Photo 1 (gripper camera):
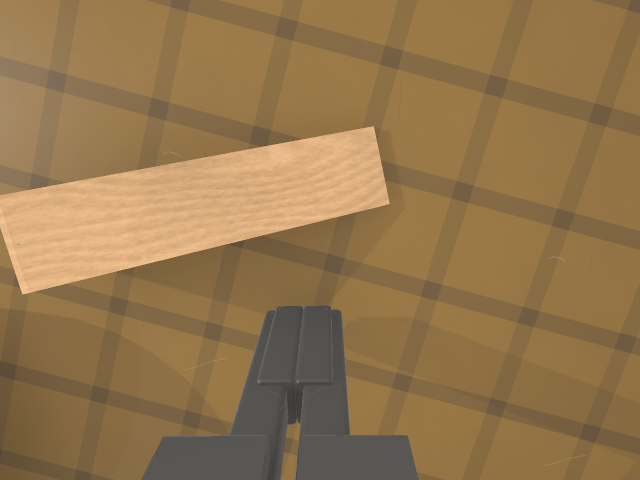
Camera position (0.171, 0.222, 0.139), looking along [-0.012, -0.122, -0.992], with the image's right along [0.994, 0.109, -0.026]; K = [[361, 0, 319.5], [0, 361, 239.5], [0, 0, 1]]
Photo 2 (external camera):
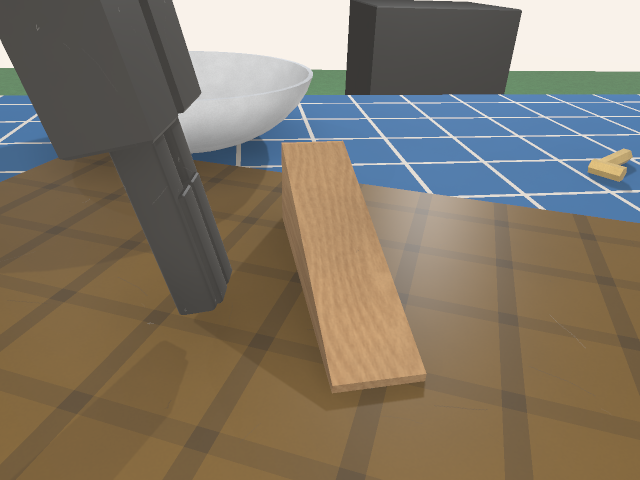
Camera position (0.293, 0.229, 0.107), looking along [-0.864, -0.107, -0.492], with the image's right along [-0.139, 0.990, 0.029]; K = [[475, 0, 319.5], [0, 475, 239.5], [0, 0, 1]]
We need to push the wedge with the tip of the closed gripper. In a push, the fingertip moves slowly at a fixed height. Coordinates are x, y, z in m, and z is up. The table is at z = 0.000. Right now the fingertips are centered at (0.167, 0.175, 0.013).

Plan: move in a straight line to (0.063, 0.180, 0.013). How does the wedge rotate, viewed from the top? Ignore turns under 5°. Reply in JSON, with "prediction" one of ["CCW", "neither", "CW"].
{"prediction": "neither"}
